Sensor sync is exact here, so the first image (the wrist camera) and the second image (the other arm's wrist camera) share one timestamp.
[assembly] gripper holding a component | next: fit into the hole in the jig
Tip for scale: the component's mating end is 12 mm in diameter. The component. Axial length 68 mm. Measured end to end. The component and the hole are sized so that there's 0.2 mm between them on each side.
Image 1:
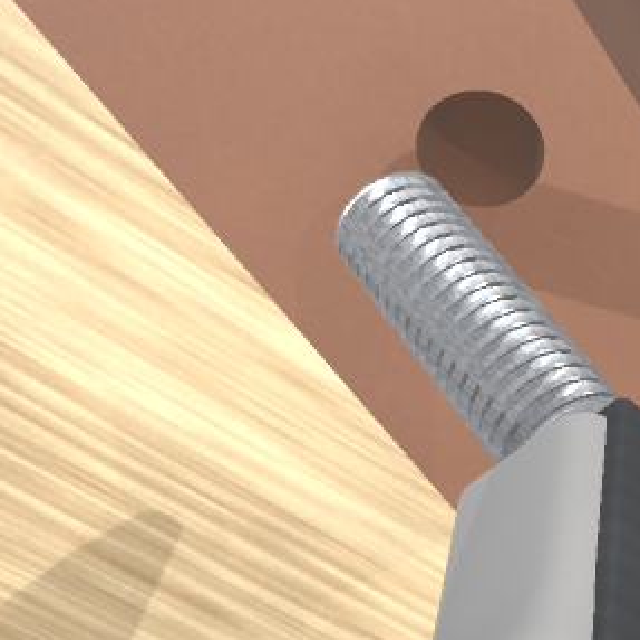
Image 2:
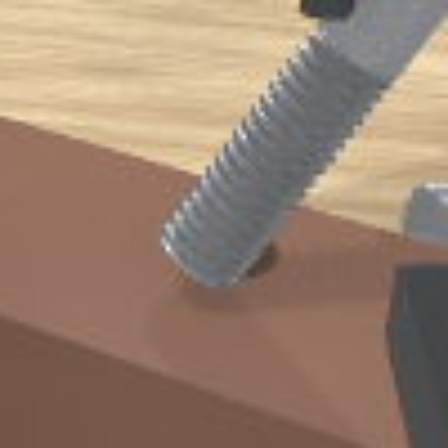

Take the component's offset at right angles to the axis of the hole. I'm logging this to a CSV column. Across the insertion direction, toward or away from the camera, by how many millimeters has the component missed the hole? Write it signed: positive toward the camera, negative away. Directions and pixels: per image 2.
9

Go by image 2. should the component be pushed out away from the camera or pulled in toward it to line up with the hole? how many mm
pushed out away from the camera, 9 mm

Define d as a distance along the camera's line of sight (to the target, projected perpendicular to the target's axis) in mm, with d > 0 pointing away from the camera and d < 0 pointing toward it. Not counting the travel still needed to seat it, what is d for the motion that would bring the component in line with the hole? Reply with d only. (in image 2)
9

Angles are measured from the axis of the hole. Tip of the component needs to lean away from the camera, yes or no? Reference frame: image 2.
Yes

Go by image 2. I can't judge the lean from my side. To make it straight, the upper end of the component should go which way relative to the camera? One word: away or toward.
toward

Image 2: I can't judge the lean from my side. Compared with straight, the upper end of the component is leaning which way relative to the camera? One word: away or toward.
away

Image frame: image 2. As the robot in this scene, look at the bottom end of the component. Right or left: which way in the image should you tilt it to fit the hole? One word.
right

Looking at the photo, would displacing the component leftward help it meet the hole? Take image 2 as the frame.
No

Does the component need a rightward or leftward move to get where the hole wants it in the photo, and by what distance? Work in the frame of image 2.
Rightward, 5 mm
